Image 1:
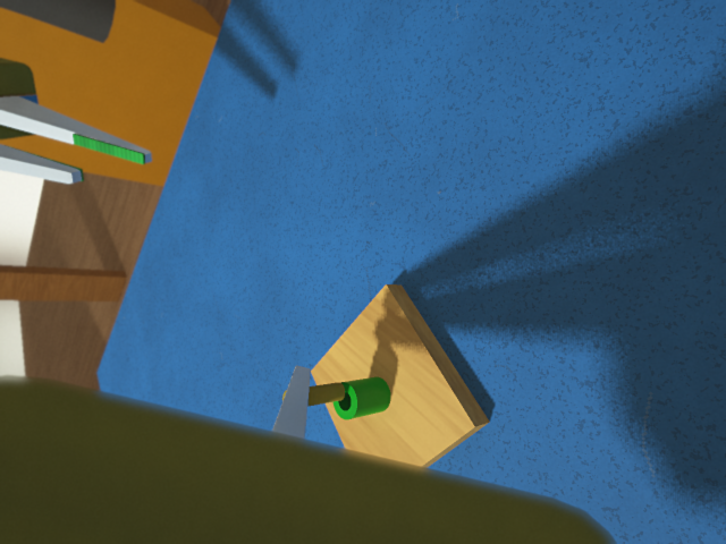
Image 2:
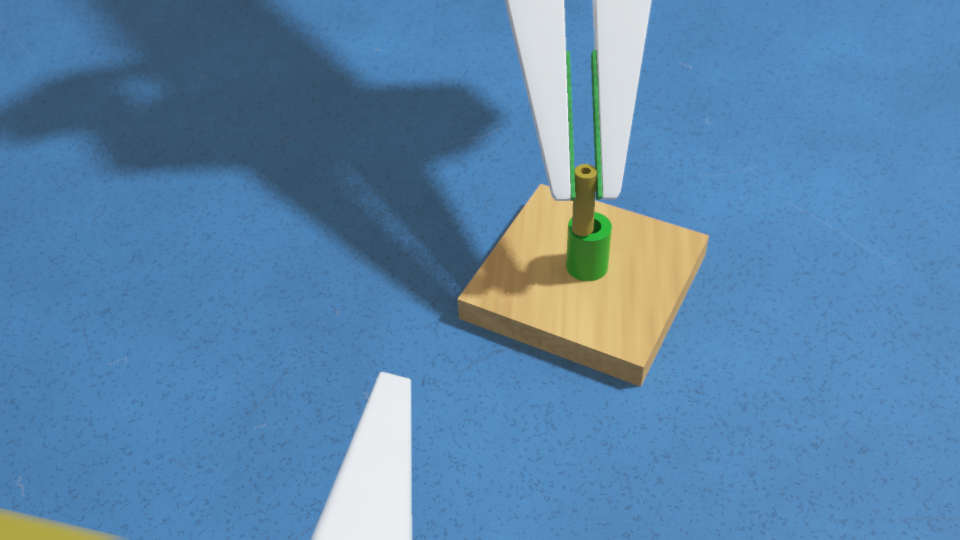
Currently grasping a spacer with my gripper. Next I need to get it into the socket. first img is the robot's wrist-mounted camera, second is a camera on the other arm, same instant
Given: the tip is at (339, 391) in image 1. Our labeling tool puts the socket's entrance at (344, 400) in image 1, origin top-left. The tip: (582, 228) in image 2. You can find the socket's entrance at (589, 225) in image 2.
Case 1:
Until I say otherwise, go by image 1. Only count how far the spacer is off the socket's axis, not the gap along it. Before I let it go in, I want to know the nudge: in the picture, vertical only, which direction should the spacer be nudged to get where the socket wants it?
Down
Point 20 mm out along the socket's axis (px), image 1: (299, 409)
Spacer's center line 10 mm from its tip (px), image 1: (317, 395)
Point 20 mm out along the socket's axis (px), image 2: (593, 174)
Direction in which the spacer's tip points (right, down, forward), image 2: [0.03, 0.71, 0.70]
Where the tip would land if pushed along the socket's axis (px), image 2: (582, 231)
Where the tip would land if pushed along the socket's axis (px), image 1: (342, 390)

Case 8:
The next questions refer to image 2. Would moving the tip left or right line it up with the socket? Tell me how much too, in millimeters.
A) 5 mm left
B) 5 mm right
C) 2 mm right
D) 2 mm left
C
